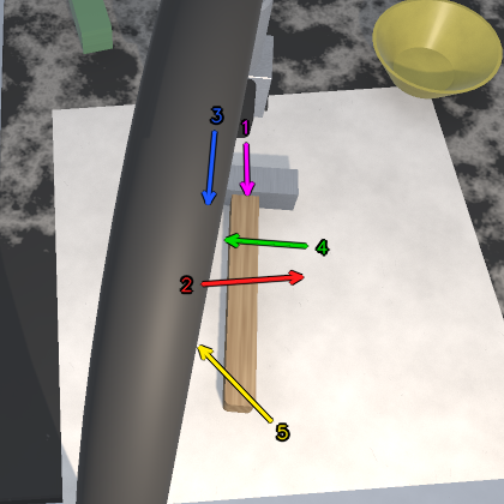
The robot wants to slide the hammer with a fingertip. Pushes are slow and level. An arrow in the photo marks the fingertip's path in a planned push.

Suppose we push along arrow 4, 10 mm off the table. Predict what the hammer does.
It slides, and turns clockwise by about 35° (seen from above).
